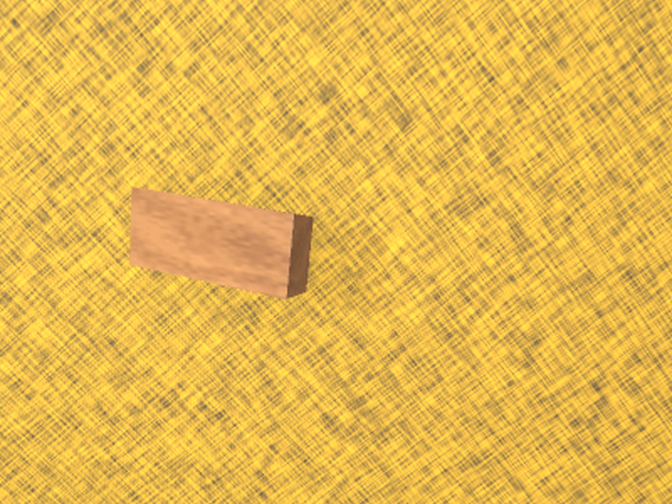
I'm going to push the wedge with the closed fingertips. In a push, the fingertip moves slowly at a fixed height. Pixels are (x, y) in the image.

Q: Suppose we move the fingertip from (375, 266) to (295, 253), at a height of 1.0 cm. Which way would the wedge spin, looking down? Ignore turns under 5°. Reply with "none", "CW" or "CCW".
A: none
